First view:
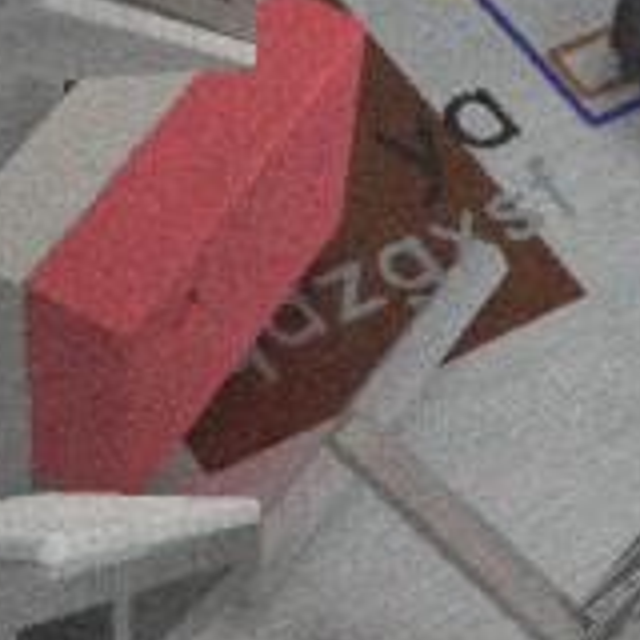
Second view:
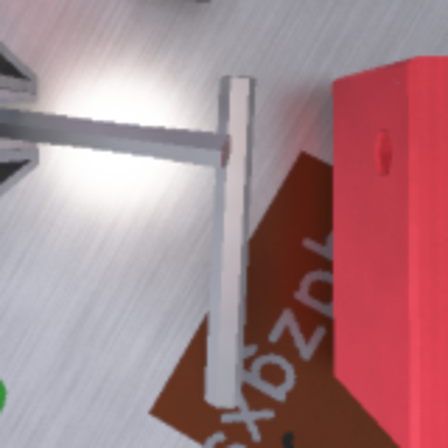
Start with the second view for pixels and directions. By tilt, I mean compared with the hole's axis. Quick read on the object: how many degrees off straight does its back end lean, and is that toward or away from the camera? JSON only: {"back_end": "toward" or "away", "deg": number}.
{"back_end": "away", "deg": 17}
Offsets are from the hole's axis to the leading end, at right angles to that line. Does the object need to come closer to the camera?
Yes.
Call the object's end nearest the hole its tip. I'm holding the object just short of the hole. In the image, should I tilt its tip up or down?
Up
